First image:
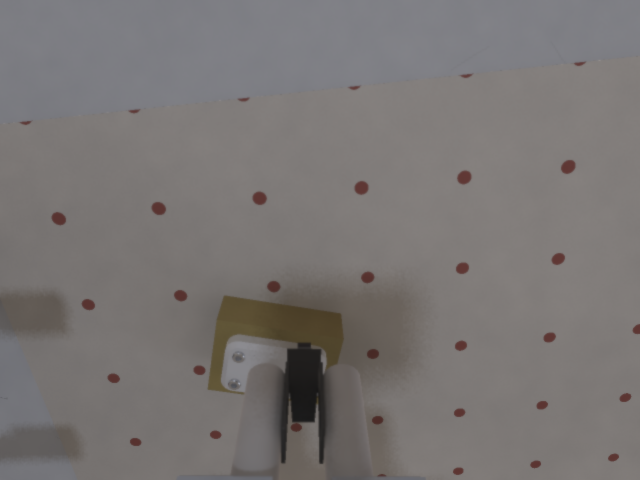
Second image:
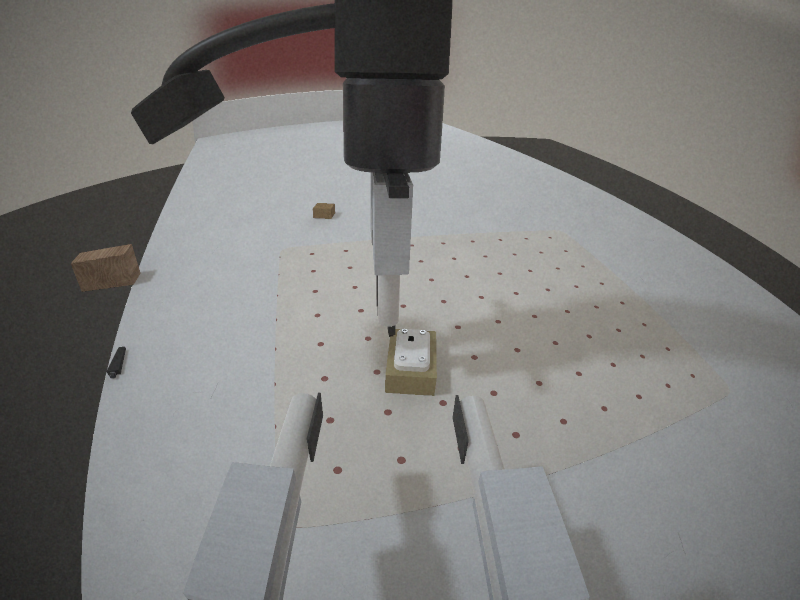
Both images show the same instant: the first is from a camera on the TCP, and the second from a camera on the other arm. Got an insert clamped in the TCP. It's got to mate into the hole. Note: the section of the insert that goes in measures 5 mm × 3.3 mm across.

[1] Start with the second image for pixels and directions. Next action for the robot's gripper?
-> Twist the insert 9 deg clockwise, as seen from its tail end. Move the insert 14.6 mm right and 2.6 mm closer to the camera. Then slide it straight in.

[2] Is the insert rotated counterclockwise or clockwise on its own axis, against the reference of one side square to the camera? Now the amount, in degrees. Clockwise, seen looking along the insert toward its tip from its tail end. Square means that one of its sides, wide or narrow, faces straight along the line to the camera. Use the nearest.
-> Unclear from this view: somewhere between 24 deg clockwise and 28 deg counterclockwise. A closer look or another angle would help.
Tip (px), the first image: (304, 345)
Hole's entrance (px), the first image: (291, 374)
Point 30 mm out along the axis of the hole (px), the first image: (289, 434)
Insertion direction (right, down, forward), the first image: [-0.02, -0.41, 0.91]
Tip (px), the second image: (391, 334)
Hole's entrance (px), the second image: (411, 338)
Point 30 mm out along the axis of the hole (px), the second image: (413, 304)
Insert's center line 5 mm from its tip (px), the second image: (391, 329)
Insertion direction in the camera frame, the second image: [-0.03, 0.82, 0.57]
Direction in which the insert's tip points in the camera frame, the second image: [-0.04, 0.82, 0.57]
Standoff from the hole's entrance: 0.7 mm
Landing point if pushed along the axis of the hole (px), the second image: (390, 335)
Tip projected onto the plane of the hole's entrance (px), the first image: (304, 344)
